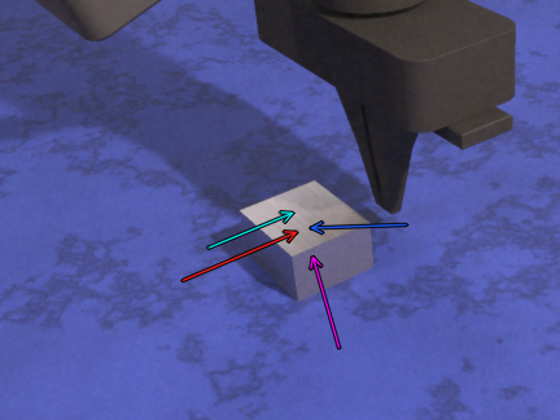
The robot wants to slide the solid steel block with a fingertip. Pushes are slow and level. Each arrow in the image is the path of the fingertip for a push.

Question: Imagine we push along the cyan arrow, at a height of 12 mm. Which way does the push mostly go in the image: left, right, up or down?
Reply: right

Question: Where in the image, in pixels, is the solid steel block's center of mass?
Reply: (306, 238)

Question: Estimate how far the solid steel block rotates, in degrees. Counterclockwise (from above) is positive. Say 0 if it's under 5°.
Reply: -37
